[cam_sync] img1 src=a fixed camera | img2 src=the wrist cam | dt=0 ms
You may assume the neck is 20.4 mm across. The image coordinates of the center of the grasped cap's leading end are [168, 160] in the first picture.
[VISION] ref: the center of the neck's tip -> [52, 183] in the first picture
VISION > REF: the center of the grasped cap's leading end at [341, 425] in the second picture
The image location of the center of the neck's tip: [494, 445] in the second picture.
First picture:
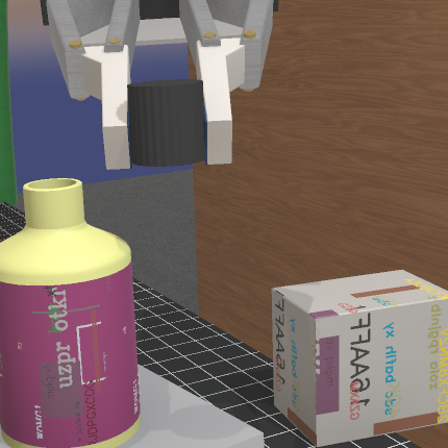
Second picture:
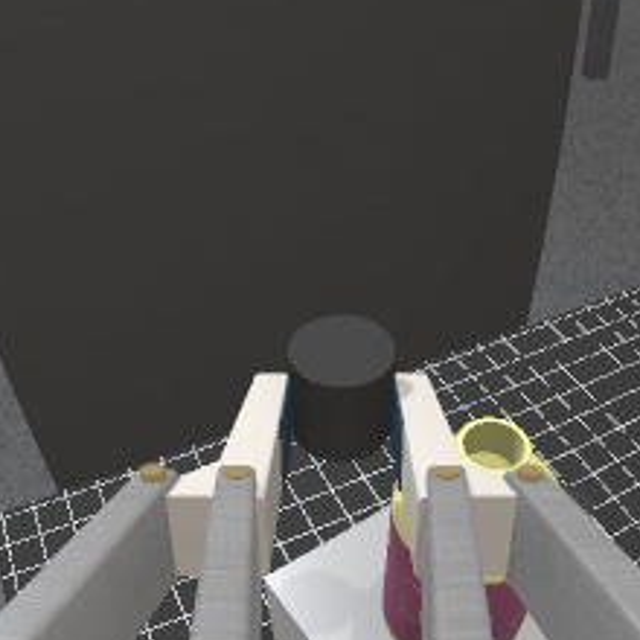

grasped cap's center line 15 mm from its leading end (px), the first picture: [166, 115]
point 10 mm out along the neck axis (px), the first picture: [50, 154]
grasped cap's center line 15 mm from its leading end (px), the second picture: [341, 382]
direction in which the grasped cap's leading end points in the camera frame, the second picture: [0.02, 0.71, 0.70]
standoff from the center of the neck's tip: 6.4 mm
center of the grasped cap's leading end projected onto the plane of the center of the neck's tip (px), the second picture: [341, 441]
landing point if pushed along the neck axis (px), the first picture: [169, 178]
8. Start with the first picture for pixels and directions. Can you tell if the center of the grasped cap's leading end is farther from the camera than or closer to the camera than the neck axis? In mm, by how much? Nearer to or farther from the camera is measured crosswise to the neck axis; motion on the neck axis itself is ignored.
4.2 mm closer
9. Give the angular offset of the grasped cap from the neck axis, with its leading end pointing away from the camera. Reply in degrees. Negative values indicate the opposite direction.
0
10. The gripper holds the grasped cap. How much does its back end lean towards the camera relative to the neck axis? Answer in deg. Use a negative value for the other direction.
0
